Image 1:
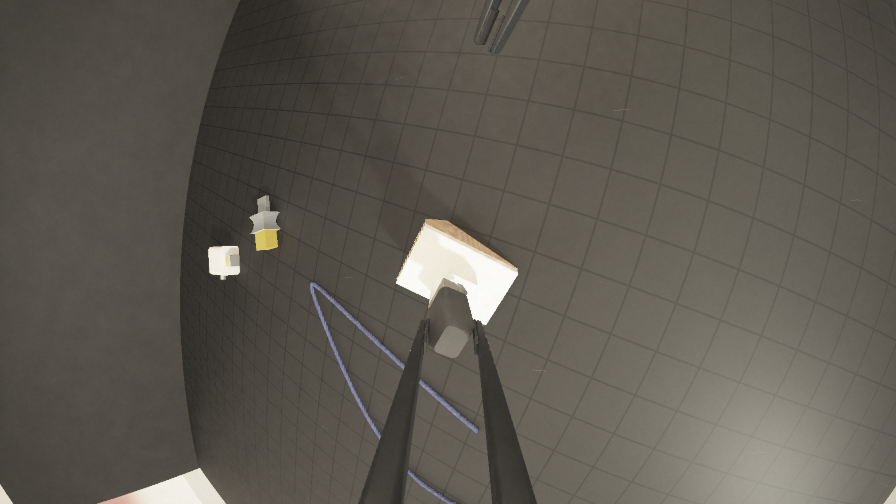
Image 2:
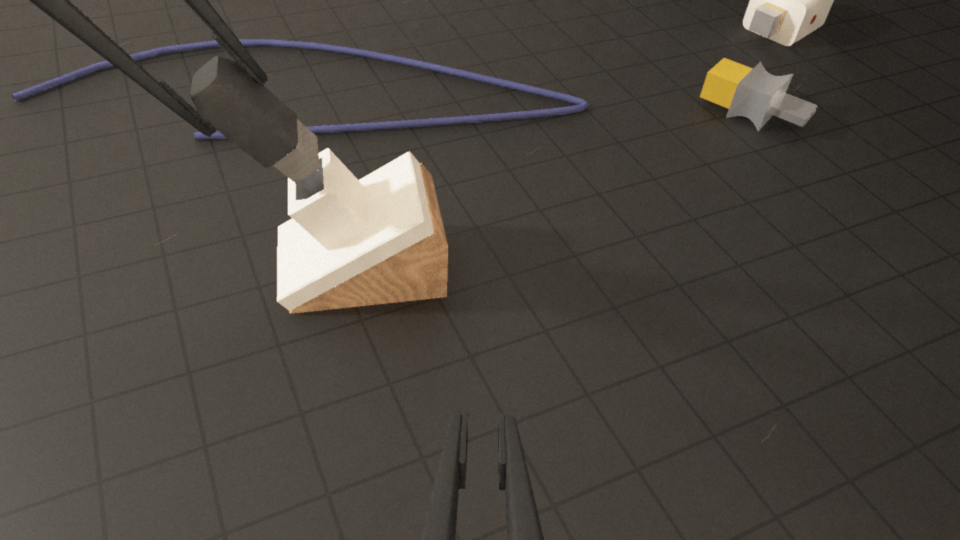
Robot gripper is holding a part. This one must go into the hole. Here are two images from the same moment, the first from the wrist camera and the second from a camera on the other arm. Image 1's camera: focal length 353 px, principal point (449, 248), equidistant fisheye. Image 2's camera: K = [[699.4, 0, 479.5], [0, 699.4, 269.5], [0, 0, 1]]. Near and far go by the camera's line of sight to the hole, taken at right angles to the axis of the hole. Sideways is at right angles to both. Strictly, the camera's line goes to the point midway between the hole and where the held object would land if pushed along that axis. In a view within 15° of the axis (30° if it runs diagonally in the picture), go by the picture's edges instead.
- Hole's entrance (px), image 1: (452, 297)
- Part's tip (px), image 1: (445, 295)
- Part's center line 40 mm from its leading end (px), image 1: (450, 335)
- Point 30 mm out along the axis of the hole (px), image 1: (452, 323)
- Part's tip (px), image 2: (306, 161)
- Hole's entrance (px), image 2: (309, 180)
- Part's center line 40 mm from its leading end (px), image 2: (218, 88)
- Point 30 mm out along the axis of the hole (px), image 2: (253, 125)
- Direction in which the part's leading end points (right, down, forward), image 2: [0.53, 0.49, 0.69]
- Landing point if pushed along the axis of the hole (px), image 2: (322, 178)
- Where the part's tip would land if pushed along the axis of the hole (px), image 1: (446, 288)
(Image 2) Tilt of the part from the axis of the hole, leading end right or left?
Right
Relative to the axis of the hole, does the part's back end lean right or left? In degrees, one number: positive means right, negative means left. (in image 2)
-5.2
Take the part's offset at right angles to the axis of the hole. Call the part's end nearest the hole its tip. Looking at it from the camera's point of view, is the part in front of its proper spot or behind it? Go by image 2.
front
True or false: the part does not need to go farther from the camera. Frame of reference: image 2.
False
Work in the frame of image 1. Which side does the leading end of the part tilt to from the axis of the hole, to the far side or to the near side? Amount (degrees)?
Near side, 1.0 degrees
